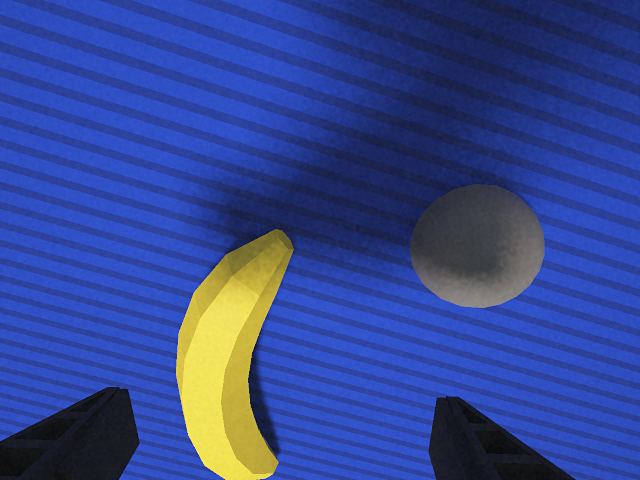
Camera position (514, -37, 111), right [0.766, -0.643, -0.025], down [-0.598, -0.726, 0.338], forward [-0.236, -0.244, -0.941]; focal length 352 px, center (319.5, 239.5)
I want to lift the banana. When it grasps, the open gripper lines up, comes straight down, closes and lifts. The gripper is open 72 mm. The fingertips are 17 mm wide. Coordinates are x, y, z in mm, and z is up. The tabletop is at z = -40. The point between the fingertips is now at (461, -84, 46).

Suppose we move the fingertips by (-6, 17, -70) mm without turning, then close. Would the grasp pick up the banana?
No

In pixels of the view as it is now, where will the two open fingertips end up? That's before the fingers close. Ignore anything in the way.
(180, 265) and (351, 269)
